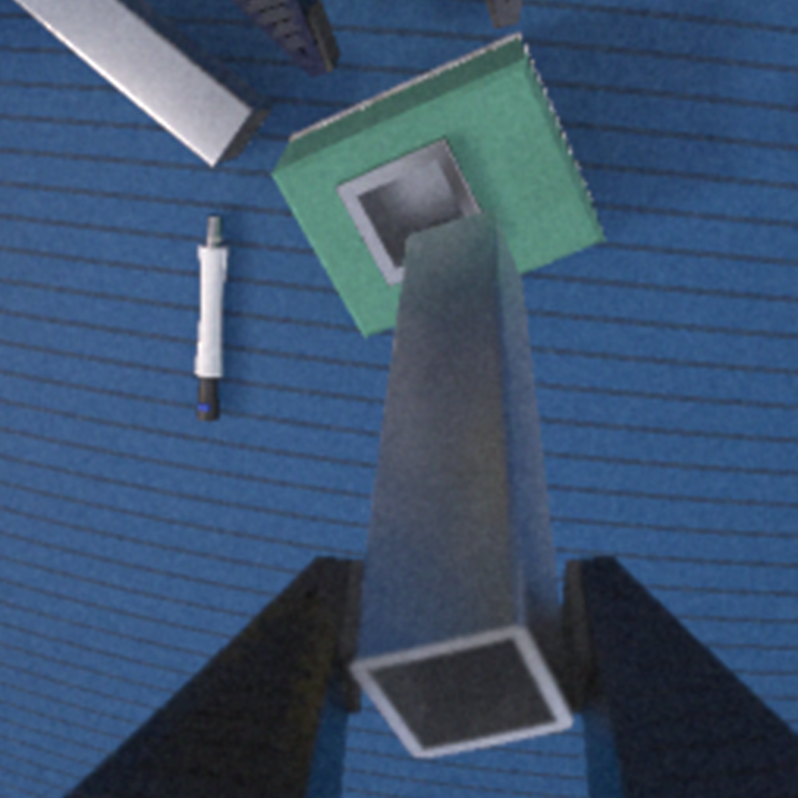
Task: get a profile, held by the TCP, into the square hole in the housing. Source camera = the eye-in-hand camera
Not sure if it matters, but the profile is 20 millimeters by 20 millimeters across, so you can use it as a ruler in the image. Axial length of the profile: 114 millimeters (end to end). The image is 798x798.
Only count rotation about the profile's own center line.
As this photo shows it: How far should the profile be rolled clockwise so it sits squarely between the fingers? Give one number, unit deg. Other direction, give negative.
20
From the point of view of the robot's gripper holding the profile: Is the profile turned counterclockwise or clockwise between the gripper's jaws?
Counterclockwise
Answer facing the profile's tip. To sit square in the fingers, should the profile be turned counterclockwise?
Yes
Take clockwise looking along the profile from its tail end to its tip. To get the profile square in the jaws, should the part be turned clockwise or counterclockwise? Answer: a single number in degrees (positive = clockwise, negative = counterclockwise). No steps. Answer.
20
